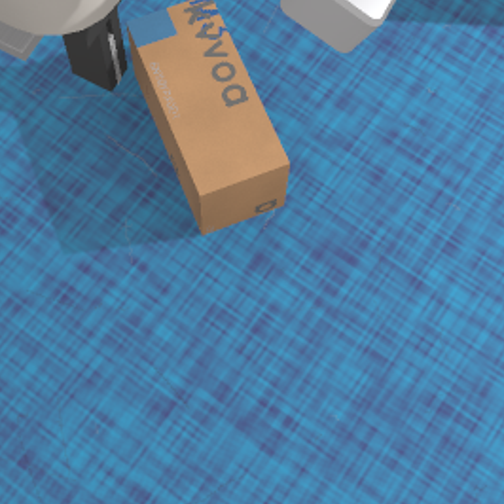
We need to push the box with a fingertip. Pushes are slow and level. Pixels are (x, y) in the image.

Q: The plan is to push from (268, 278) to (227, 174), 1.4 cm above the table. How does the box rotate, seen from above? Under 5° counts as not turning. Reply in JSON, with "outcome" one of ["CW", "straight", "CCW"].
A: {"outcome": "straight"}
